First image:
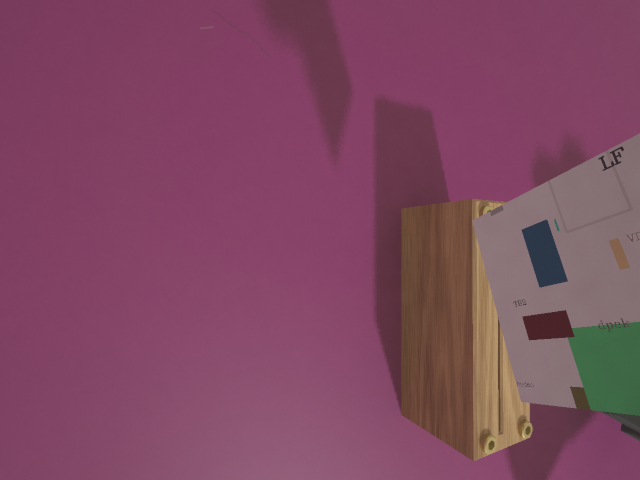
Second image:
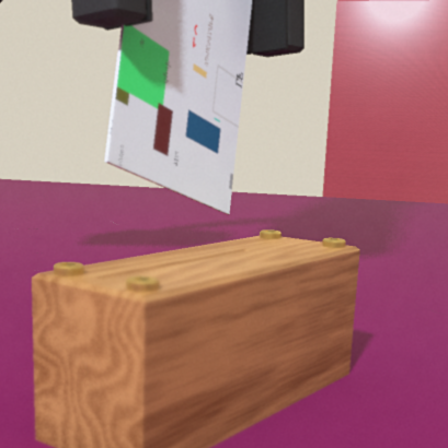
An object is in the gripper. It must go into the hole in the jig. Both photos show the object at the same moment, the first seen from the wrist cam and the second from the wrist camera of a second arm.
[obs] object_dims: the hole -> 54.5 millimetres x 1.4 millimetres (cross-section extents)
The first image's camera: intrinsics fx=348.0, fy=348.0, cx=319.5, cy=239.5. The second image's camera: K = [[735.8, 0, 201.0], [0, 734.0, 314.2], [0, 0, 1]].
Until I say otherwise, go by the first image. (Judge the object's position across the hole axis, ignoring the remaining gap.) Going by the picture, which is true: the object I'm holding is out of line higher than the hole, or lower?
higher

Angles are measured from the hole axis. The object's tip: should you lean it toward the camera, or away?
toward

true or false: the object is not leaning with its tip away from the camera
false

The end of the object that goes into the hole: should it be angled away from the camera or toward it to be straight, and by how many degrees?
Toward the camera, 12.7°

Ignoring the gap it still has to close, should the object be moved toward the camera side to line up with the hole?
No

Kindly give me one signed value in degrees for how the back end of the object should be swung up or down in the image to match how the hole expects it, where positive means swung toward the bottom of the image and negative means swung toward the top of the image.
+14.9°
